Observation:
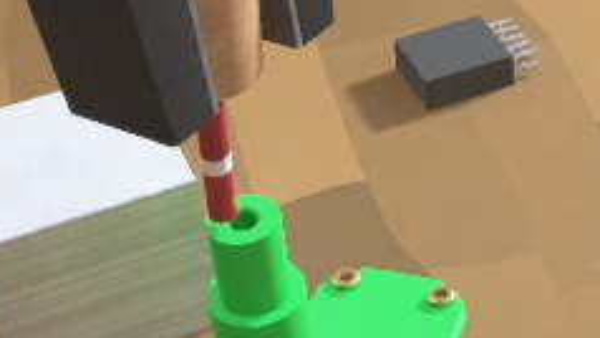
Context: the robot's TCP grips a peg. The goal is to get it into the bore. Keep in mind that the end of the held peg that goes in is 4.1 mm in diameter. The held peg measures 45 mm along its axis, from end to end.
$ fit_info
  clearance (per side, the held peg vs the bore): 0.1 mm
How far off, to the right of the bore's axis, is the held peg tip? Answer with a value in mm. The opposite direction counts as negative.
-2.7
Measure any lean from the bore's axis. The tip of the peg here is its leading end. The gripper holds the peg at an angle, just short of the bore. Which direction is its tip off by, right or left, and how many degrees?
Left, 2.7 degrees
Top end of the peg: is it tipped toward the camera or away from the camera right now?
toward
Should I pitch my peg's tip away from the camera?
No.
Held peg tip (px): (222, 213)
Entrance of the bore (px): (242, 219)
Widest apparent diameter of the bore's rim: 30 px
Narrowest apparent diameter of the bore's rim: 19 px
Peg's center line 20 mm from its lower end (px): (209, 106)
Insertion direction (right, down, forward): [0.04, 0.81, 0.58]
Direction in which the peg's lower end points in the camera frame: [-0.03, 0.78, 0.62]
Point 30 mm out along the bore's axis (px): (211, 47)
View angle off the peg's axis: 46.7°
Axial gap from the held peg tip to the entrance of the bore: 1.7 mm
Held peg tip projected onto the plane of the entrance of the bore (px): (224, 222)
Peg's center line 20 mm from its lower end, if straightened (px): (201, 101)
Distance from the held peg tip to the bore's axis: 2.7 mm
